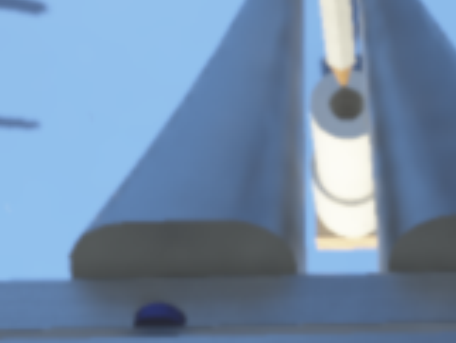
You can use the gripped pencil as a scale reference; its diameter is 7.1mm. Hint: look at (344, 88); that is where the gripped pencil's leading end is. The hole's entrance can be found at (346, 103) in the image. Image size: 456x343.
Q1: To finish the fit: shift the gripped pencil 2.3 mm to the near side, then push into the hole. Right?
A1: Yes. It's already straight, so go ahead.
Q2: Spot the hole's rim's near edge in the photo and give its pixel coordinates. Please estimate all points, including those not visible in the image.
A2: (347, 121)
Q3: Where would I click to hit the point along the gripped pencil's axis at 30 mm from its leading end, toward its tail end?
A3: (338, 26)
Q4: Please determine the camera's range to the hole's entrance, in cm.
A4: 23.0 cm
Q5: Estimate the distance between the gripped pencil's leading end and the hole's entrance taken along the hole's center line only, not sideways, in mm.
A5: 3.5 mm
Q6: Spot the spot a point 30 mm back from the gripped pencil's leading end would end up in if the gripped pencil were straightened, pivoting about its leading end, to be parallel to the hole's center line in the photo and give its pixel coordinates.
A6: (341, 29)
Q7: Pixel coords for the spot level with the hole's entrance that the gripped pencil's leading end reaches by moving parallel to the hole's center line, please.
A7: (344, 95)
